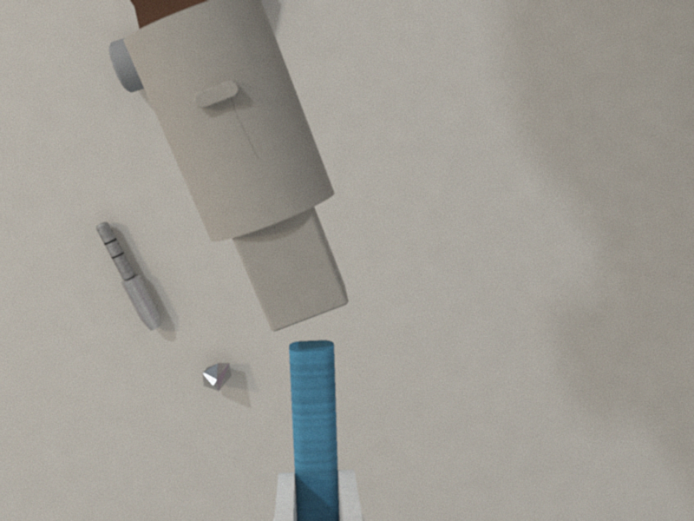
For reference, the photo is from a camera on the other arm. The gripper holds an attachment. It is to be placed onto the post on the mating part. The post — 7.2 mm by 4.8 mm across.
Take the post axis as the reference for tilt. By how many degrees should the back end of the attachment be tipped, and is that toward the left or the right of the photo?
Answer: 19°, toward the right.
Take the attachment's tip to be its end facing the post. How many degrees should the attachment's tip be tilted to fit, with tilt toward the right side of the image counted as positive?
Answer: -19°
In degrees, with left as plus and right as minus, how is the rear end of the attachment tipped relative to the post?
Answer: +19°
